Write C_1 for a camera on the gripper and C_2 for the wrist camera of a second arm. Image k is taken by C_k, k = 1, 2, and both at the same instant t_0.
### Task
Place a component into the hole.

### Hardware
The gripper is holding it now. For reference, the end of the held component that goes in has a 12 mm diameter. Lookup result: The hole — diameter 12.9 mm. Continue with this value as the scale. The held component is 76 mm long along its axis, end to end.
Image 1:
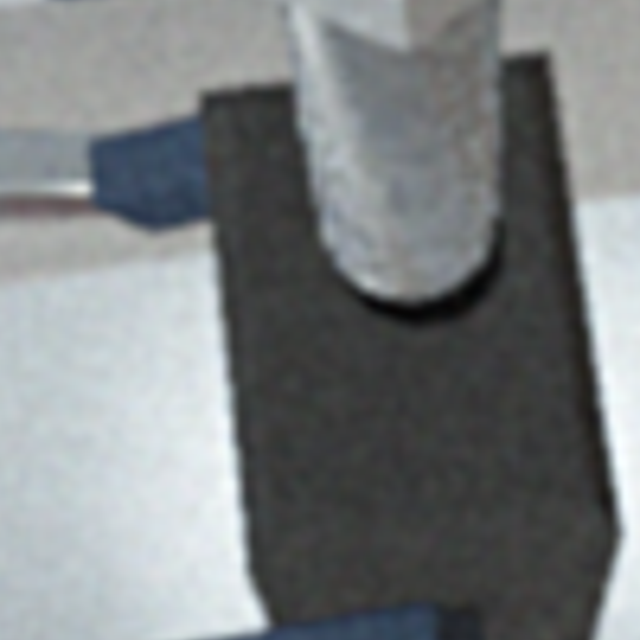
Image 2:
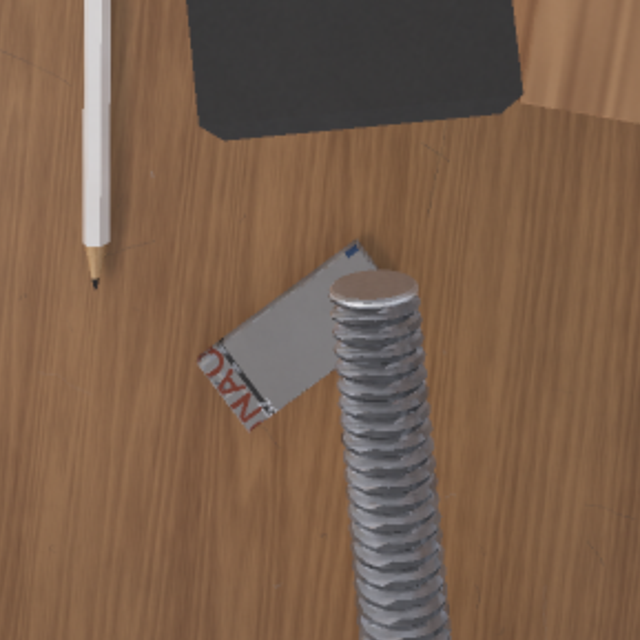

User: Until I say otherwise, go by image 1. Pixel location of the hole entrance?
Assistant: [421, 245]
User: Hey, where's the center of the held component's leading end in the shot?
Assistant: [408, 214]
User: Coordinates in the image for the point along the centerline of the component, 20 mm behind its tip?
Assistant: [401, 128]
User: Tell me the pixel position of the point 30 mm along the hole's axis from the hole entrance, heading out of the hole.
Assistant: [414, 121]
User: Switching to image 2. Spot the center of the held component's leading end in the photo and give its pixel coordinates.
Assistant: [373, 284]
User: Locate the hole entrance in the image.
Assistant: [384, 104]
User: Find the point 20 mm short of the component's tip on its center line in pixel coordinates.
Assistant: [387, 443]
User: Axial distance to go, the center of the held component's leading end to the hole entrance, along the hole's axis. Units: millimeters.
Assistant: 22.5 mm
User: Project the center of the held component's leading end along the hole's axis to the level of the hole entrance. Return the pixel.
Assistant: [354, 109]
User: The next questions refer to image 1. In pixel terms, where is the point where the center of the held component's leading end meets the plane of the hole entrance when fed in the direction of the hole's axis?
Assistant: [414, 299]
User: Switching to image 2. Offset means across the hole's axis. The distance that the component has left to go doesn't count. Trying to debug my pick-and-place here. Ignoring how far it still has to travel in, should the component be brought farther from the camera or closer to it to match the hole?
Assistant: Farther
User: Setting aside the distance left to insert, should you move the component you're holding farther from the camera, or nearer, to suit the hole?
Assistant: Farther
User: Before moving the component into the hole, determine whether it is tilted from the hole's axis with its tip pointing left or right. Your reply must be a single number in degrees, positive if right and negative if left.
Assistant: 1.1
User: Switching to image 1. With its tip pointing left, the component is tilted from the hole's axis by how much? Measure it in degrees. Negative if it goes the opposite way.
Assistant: -0.2
